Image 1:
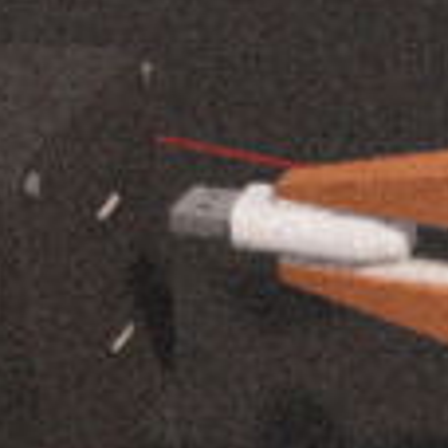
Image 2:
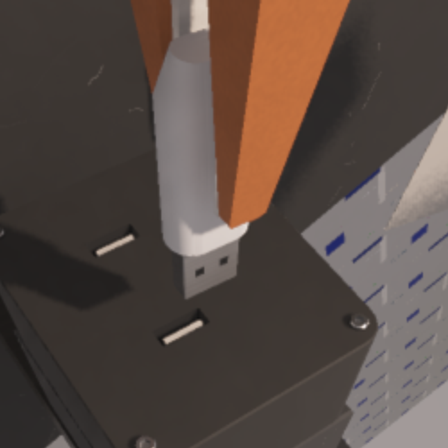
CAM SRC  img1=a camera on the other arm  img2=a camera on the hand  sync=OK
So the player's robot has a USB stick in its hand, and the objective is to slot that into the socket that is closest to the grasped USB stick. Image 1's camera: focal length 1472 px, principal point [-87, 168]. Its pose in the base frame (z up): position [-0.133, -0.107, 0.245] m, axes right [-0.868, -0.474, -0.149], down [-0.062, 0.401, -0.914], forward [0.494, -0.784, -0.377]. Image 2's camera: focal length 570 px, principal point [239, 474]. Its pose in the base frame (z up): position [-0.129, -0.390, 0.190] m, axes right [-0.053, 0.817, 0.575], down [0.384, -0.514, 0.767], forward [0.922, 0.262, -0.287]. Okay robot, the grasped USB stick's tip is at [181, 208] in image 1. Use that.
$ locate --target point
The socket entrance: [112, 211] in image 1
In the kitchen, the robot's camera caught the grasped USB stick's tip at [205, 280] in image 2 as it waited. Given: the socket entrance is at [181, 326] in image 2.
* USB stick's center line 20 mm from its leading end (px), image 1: [285, 221]
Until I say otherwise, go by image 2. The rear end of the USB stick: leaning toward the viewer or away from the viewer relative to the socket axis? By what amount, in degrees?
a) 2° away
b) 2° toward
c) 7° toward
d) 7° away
a
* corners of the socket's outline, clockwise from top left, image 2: [151, 331], [198, 307], [210, 322], [163, 347]
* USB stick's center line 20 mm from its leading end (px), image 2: [206, 192]
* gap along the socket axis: 15.9 mm
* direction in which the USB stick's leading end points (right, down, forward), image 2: [-0.06, 0.42, 0.91]
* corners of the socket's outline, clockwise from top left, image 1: [122, 187], [125, 209], [102, 236], [99, 213]
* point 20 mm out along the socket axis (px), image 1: [210, 219]
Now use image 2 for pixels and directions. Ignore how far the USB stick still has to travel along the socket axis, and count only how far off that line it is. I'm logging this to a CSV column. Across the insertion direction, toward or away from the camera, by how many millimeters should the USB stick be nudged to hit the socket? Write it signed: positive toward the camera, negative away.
-1.1
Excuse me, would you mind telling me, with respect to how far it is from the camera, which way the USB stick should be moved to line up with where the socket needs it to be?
Farther from the camera
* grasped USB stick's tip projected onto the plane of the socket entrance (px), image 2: [205, 330]
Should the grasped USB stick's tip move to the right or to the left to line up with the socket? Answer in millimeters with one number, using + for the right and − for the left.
-5.3
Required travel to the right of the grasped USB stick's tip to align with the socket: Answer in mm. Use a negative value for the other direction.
-5.3
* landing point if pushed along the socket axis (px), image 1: [103, 202]
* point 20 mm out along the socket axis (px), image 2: [176, 261]
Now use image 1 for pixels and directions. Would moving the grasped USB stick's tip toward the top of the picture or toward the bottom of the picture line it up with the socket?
down
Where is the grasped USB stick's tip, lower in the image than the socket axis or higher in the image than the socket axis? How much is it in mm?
1.6 mm higher
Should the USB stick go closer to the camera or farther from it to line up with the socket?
Farther
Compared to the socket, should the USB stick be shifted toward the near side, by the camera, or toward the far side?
Toward the far side, 5.2 mm.
